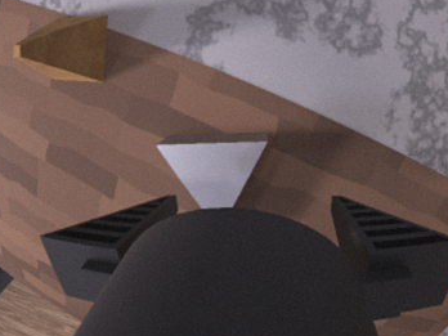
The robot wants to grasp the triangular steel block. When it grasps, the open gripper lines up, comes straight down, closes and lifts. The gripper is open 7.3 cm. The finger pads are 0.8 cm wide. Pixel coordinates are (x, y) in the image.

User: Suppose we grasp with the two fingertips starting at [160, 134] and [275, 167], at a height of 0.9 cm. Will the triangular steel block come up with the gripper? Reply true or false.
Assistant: true
